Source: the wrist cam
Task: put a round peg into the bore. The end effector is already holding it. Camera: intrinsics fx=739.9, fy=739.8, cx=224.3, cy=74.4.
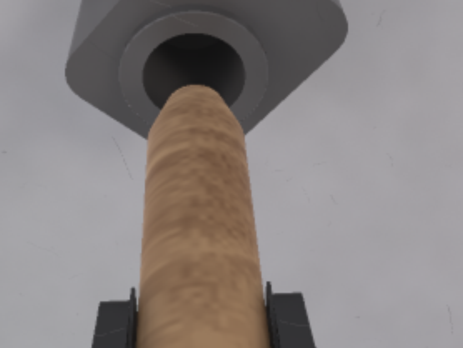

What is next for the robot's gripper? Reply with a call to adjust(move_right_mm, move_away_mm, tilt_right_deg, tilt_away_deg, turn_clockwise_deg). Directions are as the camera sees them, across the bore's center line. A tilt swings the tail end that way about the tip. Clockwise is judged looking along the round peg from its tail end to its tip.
adjust(0.0, 0.0, 0, 0, 0)
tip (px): (195, 109)
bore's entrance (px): (194, 77)
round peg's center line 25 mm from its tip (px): (197, 178)
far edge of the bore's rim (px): (195, 119)
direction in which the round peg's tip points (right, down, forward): [-0.05, -0.54, 0.84]

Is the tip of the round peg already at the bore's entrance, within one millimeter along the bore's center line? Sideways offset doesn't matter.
no
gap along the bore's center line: 13.6 mm
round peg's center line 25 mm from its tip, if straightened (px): (197, 178)
